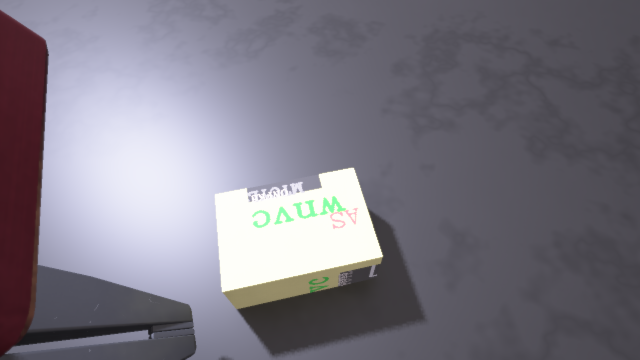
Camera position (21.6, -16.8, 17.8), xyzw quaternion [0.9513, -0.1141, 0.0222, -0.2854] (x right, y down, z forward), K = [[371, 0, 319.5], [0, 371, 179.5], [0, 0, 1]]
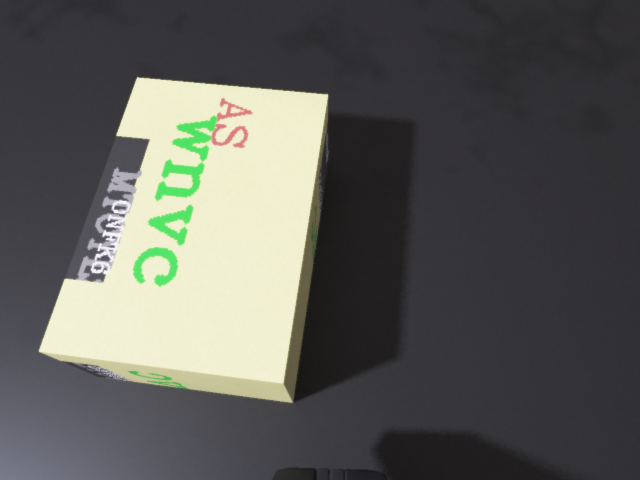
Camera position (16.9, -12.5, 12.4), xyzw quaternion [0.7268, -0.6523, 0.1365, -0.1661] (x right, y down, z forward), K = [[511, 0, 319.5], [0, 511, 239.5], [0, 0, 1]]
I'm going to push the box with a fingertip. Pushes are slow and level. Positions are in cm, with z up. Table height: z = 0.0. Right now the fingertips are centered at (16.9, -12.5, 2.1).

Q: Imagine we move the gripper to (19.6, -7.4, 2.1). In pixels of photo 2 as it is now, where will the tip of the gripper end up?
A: (102, 307)

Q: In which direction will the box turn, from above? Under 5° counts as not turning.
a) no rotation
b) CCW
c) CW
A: c
